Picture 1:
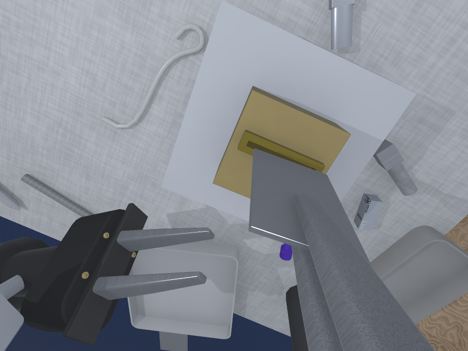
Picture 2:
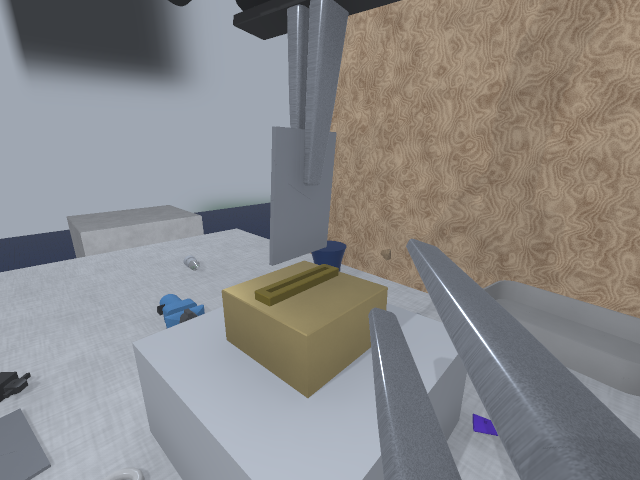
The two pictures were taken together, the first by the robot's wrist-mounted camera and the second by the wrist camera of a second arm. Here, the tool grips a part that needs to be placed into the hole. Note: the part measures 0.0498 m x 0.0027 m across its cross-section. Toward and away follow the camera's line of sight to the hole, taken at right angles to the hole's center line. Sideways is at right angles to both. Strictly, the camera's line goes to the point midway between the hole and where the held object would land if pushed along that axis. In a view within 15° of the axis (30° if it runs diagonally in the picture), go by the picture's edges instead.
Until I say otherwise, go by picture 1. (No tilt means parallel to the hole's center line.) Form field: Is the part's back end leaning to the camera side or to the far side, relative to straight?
The back end leans 4° to the far side.
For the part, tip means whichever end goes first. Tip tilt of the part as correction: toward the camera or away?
As correction, the tip should be tilted 4° away from the camera.
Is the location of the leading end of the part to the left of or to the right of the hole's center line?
right
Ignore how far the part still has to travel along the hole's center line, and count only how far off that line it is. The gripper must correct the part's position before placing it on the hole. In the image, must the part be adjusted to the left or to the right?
To the left
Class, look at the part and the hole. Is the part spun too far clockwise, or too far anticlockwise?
anticlockwise
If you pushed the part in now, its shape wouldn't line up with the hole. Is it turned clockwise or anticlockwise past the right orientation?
It's turned anticlockwise past it.
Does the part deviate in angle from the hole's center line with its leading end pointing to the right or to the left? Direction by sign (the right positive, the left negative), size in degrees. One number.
3
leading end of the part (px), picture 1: (290, 163)
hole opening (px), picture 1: (281, 157)
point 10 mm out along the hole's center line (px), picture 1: (282, 162)
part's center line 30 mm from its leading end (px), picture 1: (296, 188)
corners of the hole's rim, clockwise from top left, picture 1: (248, 140), (316, 169), (312, 174), (246, 145)
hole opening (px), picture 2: (300, 278)
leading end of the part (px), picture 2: (300, 255)
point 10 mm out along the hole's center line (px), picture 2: (300, 263)
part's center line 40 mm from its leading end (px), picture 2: (304, 191)
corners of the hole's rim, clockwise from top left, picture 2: (265, 290), (324, 266), (329, 268), (270, 292)
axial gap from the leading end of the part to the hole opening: 13.9 mm
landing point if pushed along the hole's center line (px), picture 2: (300, 275)
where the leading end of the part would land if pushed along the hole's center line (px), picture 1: (287, 155)
